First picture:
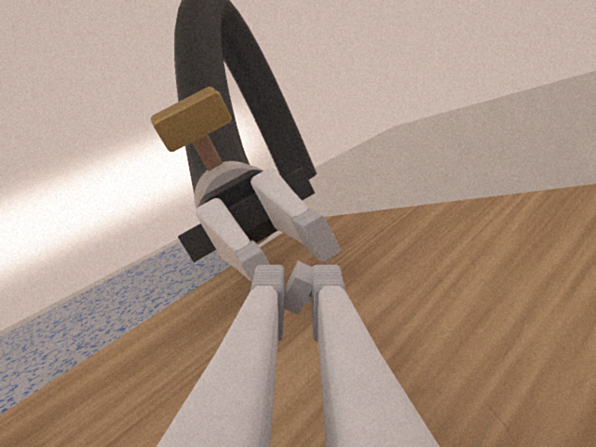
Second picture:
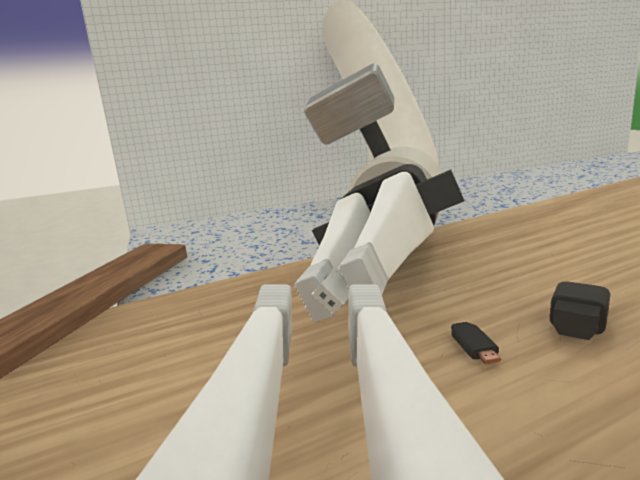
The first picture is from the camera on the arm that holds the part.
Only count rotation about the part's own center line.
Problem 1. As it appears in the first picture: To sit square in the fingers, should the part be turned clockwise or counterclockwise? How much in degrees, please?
Counterclockwise, 24 degrees
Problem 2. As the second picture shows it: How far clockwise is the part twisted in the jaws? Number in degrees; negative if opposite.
-24
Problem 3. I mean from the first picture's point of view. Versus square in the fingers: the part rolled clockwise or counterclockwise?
Clockwise
